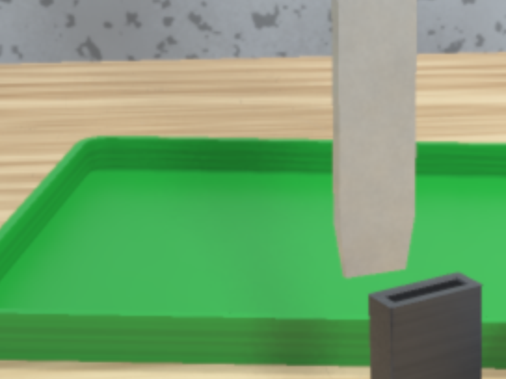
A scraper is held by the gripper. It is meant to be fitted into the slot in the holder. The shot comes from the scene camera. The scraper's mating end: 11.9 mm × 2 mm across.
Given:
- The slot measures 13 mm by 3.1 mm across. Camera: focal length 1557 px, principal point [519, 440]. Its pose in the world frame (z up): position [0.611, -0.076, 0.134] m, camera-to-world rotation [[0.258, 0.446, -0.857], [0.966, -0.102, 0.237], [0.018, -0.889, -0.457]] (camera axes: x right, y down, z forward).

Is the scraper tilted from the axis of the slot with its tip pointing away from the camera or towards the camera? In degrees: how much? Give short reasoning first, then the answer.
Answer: If it were straight, the scraper would be seen about 69° from end-on
It's seen about 72° from end-on
Its tail end leans 72 - 69 = 3° away from the camera, so its tip points towards the camera
Final answer: Towards, 3 degrees

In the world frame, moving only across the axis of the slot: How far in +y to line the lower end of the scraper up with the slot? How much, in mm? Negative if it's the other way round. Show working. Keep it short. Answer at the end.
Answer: Move right ≈ 7.5 mm, along [0.19, 0.98, 0.00]
Move away from the camera ≈ 9.5 mm, along [-0.98, 0.19, 0.00]
y: 7.5 × 0.98 + 9.5 × 0.19 = 9.2 mm
Final answer: 9.2

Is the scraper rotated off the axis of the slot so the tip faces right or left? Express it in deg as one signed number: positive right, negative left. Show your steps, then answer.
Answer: Tip at [374, 272]
30 mm back along its center line: [374, 61]
If it were straight, that would be at [369, 64]
The difference has a component of 5.3 px right
At about 7.4 px/mm, that's 5.3 / 7.4 = 0.7 mm
Its tail end leans asin(0.7 / 30) = 1° that way, so its tip points left
Final answer: -1

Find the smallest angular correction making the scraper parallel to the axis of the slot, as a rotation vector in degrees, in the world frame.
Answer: [2, 3, 0]

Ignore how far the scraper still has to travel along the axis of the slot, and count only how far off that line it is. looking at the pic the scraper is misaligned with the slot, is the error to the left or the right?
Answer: to the left

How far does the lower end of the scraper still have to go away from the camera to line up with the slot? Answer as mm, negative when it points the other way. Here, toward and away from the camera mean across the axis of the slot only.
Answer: 9.5

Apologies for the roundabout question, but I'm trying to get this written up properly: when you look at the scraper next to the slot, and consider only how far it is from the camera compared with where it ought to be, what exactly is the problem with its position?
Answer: It's too close to the camera

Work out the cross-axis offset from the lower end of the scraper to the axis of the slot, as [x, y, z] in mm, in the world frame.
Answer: [-7.9, 9.1, 0.0]
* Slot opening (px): [425, 289]
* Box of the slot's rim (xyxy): [383, 277, 466, 301]
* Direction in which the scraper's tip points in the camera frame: [-0.04, 0.91, 0.40]
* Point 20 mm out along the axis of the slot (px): [424, 161]
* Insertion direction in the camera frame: [-0.02, 0.89, 0.46]
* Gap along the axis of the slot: 6.5 mm
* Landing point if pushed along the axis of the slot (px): [375, 314]
